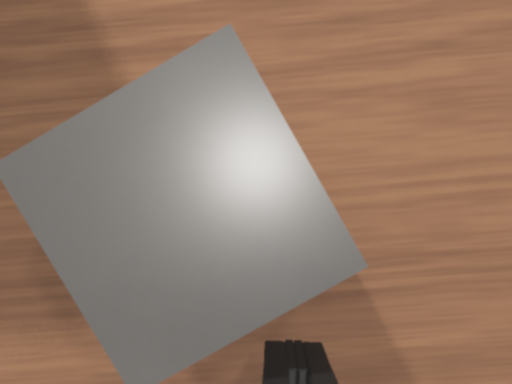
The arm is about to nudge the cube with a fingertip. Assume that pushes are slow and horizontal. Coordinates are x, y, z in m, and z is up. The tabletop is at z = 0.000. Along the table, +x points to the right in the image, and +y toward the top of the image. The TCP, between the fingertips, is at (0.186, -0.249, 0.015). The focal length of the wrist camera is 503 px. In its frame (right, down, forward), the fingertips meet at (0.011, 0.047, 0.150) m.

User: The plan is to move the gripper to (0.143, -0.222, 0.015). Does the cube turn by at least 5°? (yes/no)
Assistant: yes

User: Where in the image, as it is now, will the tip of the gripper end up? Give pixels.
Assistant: (149, 260)

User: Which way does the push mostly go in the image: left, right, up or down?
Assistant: left
